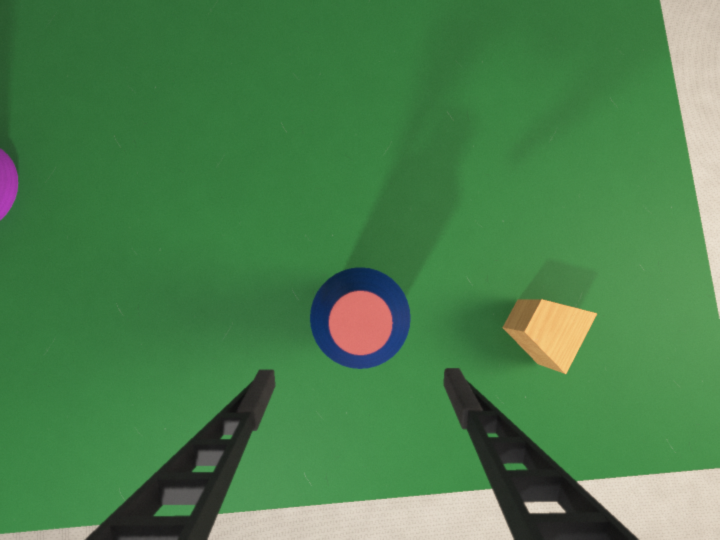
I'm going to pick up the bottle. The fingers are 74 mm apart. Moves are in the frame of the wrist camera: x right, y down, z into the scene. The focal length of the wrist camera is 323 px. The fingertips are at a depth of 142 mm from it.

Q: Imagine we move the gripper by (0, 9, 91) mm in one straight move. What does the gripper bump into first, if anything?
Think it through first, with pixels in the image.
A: Path of the gripper's tip: (359, 377) to (359, 347)
Height above the table: 150 mm to 59 mm
Nothing is in the way.
Answer: Nothing

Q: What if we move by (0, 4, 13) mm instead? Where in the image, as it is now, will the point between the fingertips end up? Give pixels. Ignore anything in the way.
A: (359, 376)

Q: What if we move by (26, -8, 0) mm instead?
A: (419, 359)
